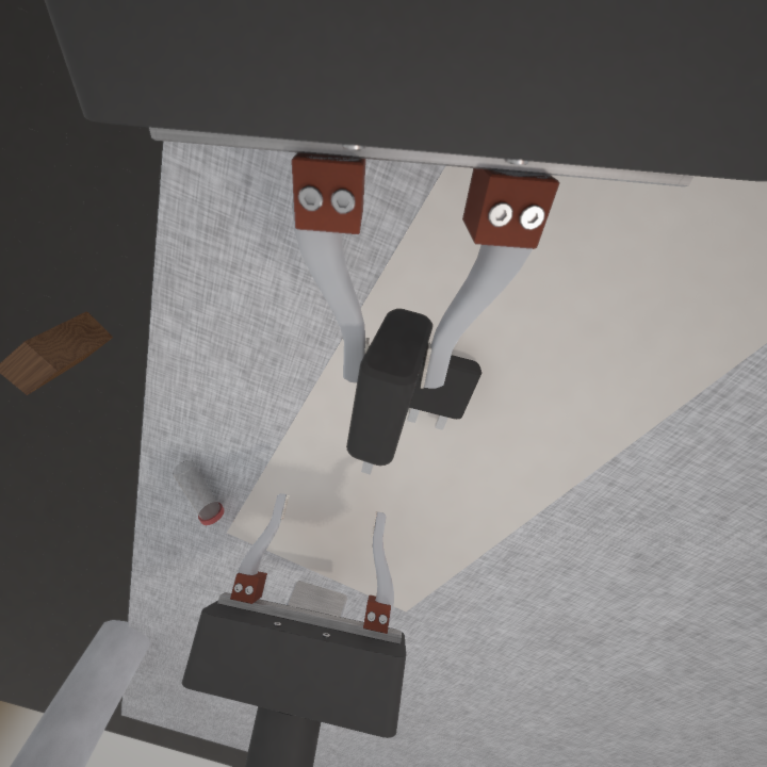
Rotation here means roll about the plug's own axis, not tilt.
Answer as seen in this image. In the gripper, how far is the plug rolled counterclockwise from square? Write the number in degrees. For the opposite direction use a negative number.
-14
